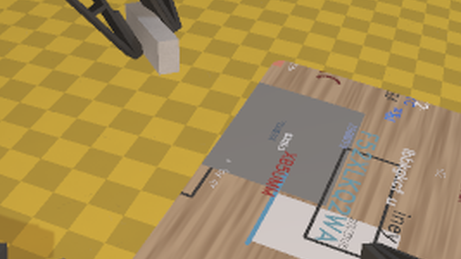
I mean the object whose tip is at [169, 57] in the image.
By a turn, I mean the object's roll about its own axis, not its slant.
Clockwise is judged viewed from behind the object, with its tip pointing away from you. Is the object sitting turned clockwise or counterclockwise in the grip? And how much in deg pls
26° counterclockwise
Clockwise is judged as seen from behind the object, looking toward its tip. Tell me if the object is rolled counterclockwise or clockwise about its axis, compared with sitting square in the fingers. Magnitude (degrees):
26° counterclockwise
